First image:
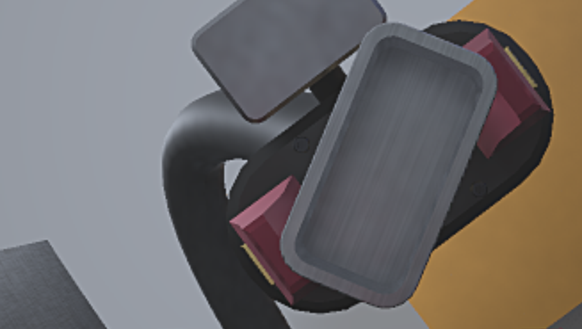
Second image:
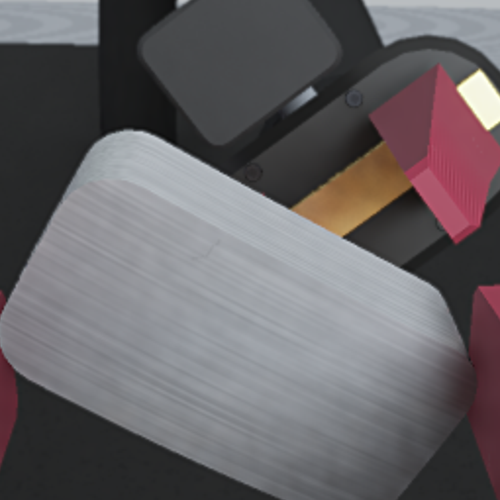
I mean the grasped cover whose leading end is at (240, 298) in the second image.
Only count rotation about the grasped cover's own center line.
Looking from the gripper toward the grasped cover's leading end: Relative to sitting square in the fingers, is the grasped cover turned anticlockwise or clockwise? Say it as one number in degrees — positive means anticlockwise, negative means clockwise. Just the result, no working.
-31

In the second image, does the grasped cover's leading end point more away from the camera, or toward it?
Away

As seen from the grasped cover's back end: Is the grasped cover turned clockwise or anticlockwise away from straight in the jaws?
Clockwise

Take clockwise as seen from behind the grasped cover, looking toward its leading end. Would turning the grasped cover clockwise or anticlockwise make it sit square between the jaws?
Anticlockwise
